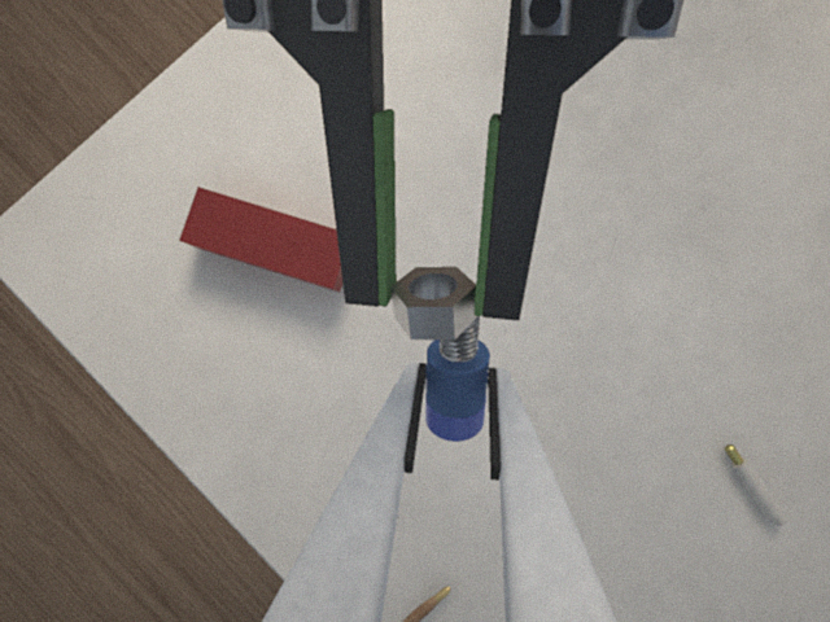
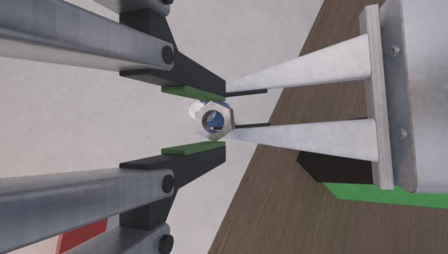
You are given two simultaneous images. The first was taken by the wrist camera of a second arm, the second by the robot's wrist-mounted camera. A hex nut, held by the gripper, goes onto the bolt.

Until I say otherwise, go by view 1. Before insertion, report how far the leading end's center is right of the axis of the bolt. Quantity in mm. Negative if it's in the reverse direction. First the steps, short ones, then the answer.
Leading end at (435, 318), bolt at (461, 298)
Gap along the axis ≈ 0.9 mm
Pushed straight on, it lands at (435, 321)
Its miss has a component of 24.6 px left
Scale that way ≈ 4.32 px/mm
Offset = 24.6 / 4.32 = 5.7 mm
Answer: -5.7

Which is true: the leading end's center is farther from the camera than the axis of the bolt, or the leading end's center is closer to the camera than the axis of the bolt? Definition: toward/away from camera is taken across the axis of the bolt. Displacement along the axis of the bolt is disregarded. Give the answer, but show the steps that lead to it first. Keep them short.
View 1: leading end at (435, 318), bolt at (461, 298)
View 2: leading end at (217, 120), bolt at (197, 111)
Let g be the gap along the axis, d the offset away from view 1's camera, and s the offset to the right in view 1
s ≈ -5.7 mm
In view 1 it looks -4.7 mm out along the axis: 0.85 g + 0.53 d + 0.02 s = -4.7
In view 2 it looks -10.1 mm out along the axis: 0.35 g + 0.91 d + 0.23 s = -10.1
Solving: g = 0.8 mm, d = -10.0 mm
Answer: closer

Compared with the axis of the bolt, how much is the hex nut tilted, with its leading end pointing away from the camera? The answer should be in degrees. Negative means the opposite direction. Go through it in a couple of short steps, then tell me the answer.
If it were straight, the hex nut would be seen about 55° from end-on
It's seen about 54° from end-on
Its tail end leans 55 - 54 = 1° closer to the camera, so its leading end points farther from the camera
Answer: +1

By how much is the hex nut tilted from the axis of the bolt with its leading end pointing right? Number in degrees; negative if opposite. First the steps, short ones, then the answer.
Leading end at (435, 318)
10 mm back along its center line: (432, 279)
If it were straight, that would be at (436, 279)
The difference has a component of 4.0 px left
At about 4.76 px/mm, that's 4.0 / 4.76 = 0.8 mm
Its tail end leans asin(0.8 / 10) = 5° that way, so its leading end points right
Answer: +5
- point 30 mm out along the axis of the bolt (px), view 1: (468, 174)
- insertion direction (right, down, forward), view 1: [-0.01, 0.83, 0.56]
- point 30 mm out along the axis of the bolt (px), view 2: (168, 107)
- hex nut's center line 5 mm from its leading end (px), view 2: (214, 121)
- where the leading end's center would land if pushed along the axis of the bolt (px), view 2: (218, 120)
